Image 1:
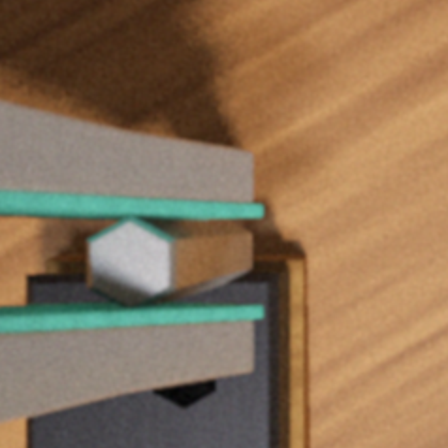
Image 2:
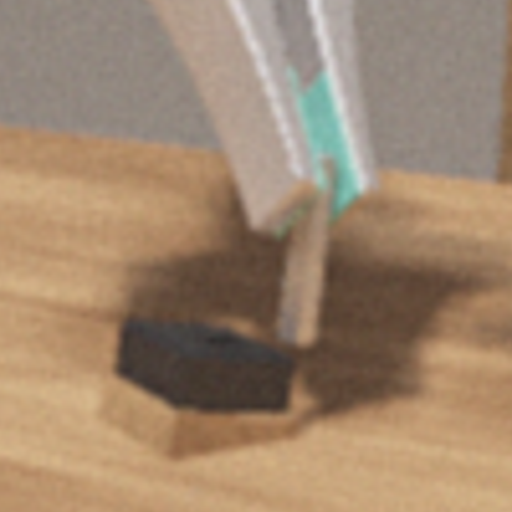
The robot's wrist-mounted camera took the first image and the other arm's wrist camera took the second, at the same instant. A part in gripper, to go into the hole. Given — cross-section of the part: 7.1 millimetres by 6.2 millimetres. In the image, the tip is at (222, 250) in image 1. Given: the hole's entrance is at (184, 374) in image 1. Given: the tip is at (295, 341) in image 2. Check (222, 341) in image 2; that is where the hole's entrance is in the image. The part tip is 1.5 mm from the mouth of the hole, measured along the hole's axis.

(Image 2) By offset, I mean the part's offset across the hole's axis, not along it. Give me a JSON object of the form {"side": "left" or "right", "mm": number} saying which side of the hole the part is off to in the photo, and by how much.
{"side": "right", "mm": 13}

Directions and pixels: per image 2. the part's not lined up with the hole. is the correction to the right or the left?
to the left

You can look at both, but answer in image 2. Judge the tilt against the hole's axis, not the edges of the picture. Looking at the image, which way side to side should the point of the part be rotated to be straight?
Left

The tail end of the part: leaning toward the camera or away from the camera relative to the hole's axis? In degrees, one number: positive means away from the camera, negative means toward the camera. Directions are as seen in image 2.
-1

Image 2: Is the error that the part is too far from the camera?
Yes

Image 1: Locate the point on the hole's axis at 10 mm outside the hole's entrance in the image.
(160, 384)

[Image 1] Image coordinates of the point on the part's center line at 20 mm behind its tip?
(175, 257)

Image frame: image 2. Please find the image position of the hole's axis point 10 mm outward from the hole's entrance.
(230, 286)

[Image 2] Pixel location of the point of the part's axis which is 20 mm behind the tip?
(309, 232)

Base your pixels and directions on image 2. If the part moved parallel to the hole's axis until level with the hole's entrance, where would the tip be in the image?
(294, 349)

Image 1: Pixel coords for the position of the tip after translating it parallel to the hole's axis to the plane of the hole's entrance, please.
(224, 250)
